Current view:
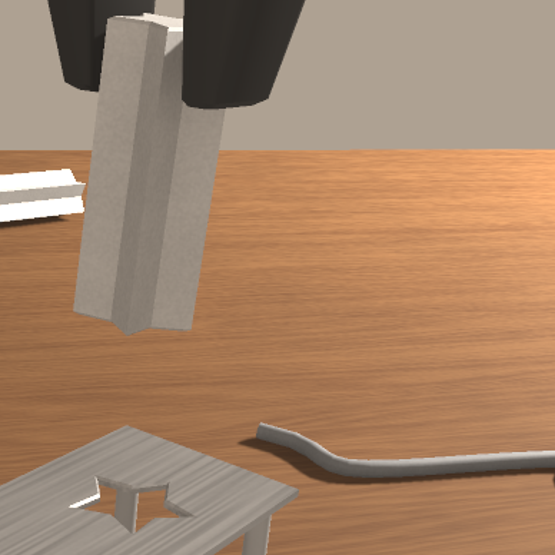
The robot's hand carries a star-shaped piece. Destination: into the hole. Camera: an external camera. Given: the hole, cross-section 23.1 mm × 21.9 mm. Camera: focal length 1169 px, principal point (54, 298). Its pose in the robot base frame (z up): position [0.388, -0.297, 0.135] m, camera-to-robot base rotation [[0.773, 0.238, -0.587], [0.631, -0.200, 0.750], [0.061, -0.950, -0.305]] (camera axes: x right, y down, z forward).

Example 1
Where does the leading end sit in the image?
(133, 317)

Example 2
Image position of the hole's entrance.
(132, 502)

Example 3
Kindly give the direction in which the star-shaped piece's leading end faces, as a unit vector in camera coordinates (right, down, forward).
[-0.10, 0.94, 0.34]

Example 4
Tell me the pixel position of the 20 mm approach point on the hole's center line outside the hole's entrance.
(140, 408)

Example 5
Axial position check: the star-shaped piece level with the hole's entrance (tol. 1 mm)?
no

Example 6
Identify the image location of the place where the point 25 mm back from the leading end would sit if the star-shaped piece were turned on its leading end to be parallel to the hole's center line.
(144, 190)

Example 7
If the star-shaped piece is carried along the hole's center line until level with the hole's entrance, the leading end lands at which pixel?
(118, 488)

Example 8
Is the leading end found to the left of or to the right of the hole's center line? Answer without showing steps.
left

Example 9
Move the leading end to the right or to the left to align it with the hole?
right

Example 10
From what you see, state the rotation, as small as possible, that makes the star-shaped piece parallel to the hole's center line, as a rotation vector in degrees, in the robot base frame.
[0, -3, 0]

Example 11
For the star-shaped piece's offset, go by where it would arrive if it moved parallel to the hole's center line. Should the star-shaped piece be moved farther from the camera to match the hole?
No

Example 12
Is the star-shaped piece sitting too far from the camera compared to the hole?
Yes

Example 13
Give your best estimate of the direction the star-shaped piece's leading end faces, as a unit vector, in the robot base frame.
[-0.06, 0.00, -1.00]

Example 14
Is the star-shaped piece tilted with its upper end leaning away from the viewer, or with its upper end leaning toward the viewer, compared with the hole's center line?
toward

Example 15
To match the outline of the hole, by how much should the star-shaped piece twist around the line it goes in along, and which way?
Anticlockwise, 7°.

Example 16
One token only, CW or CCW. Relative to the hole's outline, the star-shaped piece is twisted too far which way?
CW

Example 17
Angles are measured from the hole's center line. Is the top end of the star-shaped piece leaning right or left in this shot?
Right.

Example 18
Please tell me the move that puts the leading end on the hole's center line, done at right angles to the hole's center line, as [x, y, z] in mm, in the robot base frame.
[5.3, -2.6, 0.0]
